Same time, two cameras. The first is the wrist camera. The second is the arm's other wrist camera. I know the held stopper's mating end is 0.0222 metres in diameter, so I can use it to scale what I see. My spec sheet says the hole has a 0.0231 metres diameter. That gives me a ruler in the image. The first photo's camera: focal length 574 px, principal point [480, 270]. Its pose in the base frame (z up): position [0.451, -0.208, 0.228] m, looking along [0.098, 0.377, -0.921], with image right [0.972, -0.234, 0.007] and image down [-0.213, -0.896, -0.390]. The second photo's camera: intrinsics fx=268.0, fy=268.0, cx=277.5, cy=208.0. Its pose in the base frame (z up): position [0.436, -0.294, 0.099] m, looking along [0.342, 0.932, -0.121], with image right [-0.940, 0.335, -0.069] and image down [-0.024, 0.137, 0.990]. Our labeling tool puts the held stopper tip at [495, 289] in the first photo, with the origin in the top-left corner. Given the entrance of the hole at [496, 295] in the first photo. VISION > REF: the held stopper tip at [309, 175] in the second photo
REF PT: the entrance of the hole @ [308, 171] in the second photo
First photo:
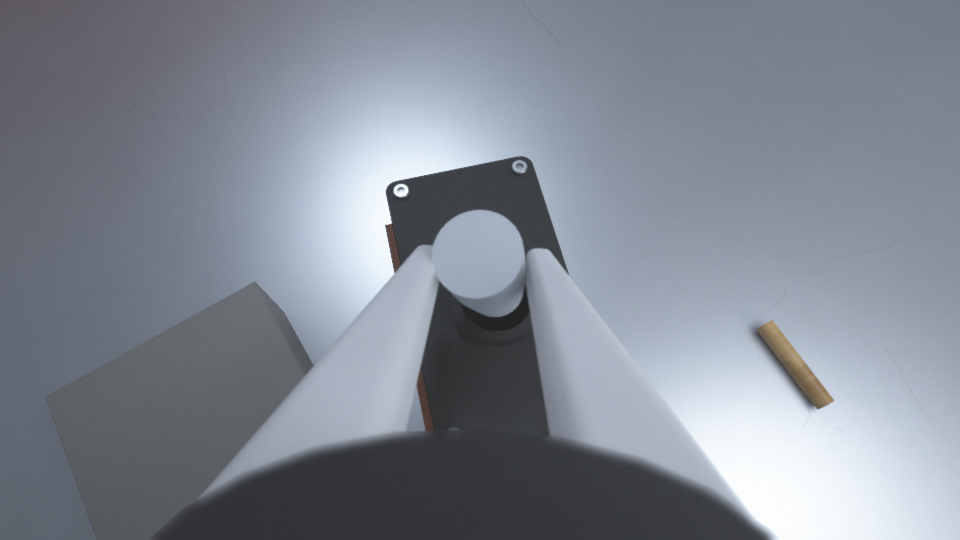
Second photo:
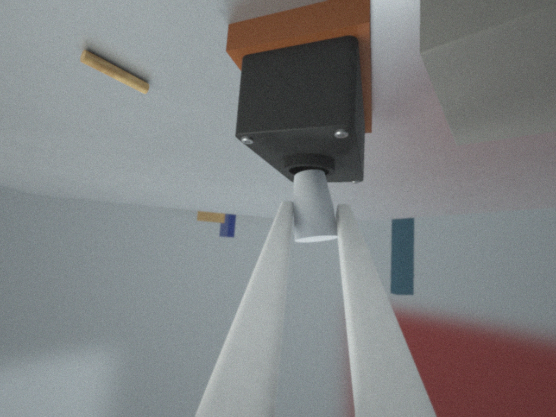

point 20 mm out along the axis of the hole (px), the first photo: [499, 271]
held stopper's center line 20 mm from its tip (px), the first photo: [486, 271]
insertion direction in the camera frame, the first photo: [-0.01, 0.39, 0.92]
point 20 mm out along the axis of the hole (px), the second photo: [306, 206]
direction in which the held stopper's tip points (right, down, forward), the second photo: [-0.08, -0.97, 0.24]
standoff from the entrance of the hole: 1.8 mm
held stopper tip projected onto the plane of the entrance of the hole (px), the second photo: [309, 172]
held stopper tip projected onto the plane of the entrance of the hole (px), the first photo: [495, 291]
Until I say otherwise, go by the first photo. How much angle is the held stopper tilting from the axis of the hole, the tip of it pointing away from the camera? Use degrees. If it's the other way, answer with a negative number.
7
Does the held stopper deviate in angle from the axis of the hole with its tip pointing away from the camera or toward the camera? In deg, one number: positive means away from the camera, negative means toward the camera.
7
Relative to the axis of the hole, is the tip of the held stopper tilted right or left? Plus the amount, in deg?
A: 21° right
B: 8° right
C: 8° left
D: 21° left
B
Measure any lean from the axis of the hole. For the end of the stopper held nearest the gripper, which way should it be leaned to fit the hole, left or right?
right
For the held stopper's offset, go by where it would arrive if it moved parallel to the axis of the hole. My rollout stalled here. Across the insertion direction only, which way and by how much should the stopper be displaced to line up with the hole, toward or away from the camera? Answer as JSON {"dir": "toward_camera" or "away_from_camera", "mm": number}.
{"dir": "toward_camera", "mm": 1.3}
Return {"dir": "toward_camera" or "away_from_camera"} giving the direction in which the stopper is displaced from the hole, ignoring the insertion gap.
{"dir": "away_from_camera"}
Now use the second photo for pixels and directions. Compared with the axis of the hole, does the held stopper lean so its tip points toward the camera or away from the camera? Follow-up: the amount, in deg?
away, 6°
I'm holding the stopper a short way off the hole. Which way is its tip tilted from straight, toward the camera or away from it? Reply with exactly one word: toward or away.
away
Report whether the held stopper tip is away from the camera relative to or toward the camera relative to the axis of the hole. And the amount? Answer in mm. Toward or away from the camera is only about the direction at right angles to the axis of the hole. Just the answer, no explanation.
away, 1.3 mm
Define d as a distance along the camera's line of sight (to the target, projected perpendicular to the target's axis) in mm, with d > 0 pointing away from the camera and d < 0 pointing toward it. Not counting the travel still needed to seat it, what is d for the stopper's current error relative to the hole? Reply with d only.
1.3
